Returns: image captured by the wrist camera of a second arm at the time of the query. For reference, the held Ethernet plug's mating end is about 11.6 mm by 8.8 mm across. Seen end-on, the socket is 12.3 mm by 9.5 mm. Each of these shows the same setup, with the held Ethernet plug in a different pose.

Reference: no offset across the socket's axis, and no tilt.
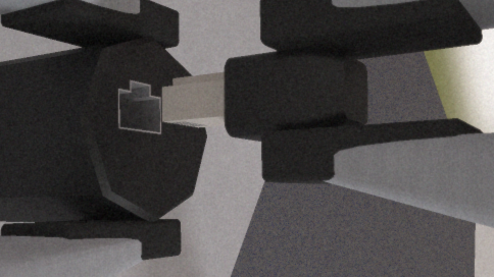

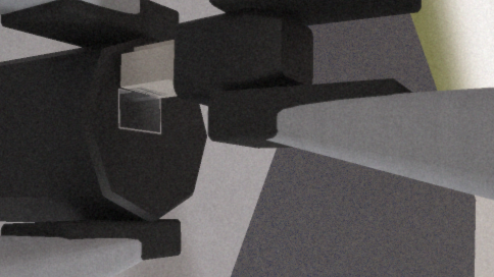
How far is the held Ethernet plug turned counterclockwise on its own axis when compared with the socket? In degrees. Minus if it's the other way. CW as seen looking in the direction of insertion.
-3.0
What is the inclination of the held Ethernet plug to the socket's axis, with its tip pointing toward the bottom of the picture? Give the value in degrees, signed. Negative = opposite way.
1.0
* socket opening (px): (140, 112)
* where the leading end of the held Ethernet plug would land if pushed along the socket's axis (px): (138, 77)

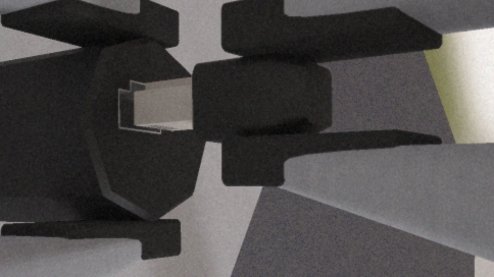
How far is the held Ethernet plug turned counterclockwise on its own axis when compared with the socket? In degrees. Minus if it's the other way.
0.0
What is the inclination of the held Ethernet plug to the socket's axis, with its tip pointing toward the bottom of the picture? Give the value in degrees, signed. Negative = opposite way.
0.1
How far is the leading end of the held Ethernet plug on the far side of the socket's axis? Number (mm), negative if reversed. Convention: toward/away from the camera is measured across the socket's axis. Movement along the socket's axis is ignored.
-0.2
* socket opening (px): (140, 112)
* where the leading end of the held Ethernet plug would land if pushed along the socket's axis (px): (139, 113)

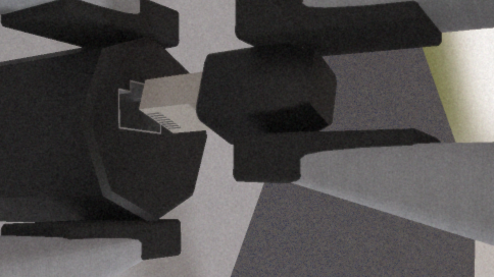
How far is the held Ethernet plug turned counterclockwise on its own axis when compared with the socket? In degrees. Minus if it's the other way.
-18.8
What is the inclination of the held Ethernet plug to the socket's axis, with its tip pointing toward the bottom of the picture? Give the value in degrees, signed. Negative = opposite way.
0.4
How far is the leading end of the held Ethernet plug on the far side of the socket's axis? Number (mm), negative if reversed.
2.8
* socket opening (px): (140, 112)
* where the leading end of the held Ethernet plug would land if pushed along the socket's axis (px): (148, 108)

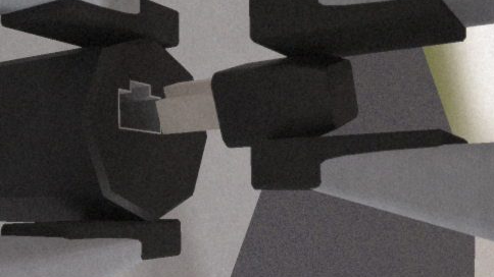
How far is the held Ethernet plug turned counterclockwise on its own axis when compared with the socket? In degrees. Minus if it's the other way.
19.3
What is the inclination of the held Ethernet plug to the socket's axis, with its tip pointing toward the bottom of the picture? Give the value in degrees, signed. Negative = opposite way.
0.6
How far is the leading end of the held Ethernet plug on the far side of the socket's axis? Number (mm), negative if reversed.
2.4
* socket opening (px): (140, 112)
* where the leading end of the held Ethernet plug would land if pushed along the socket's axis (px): (148, 114)

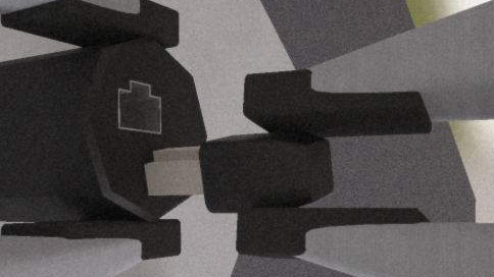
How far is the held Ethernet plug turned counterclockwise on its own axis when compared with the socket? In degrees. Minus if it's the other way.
11.9
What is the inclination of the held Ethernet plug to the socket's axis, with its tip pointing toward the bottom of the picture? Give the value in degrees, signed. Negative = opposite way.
0.0
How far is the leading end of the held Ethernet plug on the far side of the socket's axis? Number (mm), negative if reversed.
5.4
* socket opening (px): (140, 112)
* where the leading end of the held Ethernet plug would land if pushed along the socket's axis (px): (162, 175)

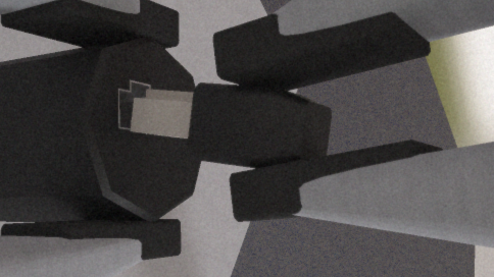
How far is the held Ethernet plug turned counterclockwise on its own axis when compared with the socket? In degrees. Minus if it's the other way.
0.0
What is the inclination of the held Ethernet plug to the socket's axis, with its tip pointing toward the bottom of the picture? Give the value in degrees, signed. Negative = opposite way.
-8.7
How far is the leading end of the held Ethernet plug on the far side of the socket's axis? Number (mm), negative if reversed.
-0.9
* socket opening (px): (140, 112)
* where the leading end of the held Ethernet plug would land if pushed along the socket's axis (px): (138, 118)

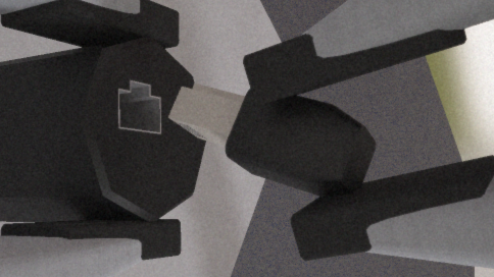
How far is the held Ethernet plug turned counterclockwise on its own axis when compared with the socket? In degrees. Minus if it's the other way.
-15.6
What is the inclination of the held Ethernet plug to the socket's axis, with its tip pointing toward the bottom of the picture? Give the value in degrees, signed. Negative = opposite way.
-17.3
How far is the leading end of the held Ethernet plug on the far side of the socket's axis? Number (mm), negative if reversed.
1.1
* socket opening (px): (140, 112)
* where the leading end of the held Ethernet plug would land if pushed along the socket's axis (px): (144, 117)
